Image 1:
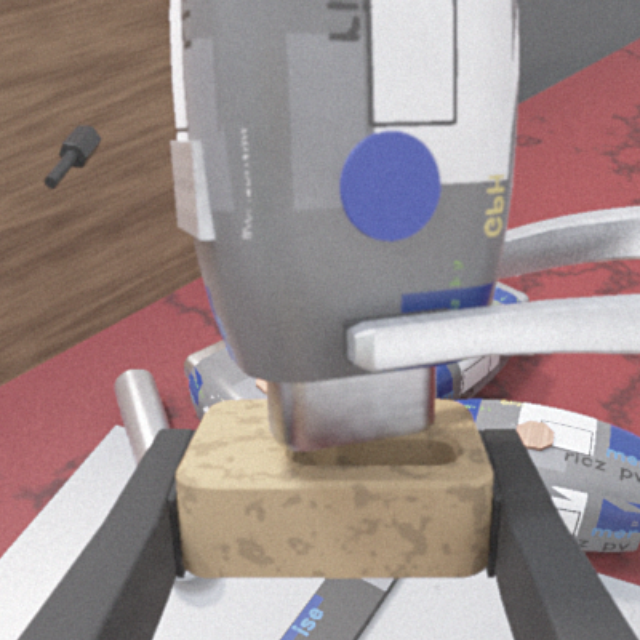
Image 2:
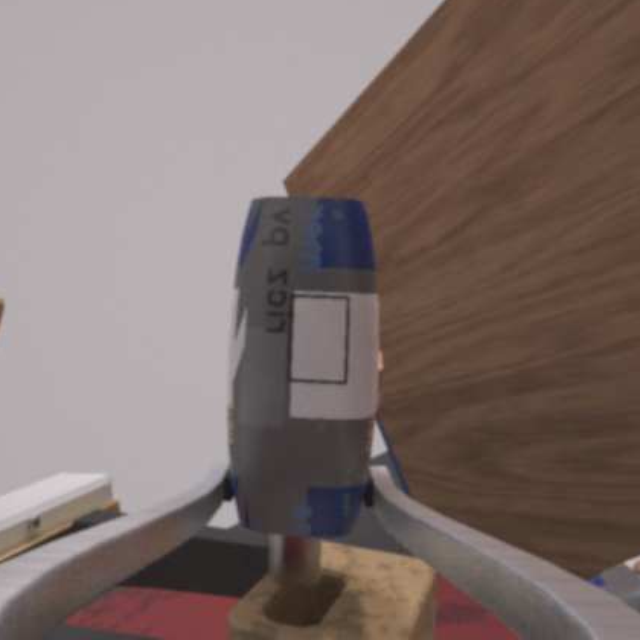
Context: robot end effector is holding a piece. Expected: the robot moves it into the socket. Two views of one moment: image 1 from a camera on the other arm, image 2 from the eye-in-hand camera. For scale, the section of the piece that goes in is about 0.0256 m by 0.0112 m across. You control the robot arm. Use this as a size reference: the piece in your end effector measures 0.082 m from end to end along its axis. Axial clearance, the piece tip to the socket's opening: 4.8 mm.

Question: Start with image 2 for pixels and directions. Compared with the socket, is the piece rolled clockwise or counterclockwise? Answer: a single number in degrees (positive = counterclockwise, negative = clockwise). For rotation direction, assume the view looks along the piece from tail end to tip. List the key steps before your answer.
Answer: Across its tip, its midline runs from (271, 561) to (318, 564)
Matched to the socket, that would run from (273, 557) to (316, 567)
So it's rolled about 21° counterclockwise
Answer: 21

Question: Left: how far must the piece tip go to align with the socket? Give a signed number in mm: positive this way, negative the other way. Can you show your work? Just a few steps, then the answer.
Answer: Tip at (294, 562), socket at (308, 594)
Gap along the axis ≈ 4.8 mm
Pushed straight in, it lands at (294, 584)
Its miss has a component of 13.2 px left
Scale that way ≈ 4.45 px/mm
Offset = 13.2 / 4.45 = 3.0 mm
Answer: -3.0

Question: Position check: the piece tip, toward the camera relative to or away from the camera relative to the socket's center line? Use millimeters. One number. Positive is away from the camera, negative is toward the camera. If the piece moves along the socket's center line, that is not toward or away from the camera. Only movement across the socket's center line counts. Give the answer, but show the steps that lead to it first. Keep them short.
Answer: Image 2: tip at (294, 562), socket at (308, 594)
Image 1: tip at (353, 430), socket at (373, 447)
Let g be the gap along the axis, d the offset away from image 2's camera, and s the offset to the right in image 2
s ≈ -3.0 mm
In image 2 it looks 6.3 mm out along the axis: 0.9 g + 0.43 d = 6.3
In image 1 it looks -3.1 mm across the axis (right is positive): -0.93 d - 0.38 s = -3.1
Solving: g = 4.8 mm, d = 4.6 mm
Answer: 4.6

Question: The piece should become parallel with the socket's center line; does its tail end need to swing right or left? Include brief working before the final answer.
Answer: Tip at (294, 562)
50 mm back along its center line: (302, 344)
If it were straight, that would be at (294, 344)
The difference has a component of 8.7 px right
At about 4.33 px/mm, that's 8.7 / 4.33 = 2.0 mm
Its tail end leans asin(2.0 / 50) = 2° that way, so its tip points left
Answer: left

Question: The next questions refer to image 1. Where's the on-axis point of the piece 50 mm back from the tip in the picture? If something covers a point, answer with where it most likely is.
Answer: (343, 83)

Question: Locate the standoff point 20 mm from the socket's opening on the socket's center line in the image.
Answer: (374, 327)

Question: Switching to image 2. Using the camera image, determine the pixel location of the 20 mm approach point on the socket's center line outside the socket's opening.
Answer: (307, 503)

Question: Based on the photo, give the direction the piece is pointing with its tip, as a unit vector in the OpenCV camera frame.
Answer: [-0.04, 1.00, -0.03]

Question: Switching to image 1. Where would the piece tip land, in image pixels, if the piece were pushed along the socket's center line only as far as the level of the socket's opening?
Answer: (353, 459)

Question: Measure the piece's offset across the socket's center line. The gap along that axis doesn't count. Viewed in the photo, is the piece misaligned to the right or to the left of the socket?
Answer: Left

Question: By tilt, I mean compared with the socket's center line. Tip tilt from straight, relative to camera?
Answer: 2° toward the camera.

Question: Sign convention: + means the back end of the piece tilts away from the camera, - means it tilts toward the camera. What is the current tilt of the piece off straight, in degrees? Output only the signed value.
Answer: +2

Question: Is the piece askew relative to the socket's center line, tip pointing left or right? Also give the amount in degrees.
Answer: right, 1°
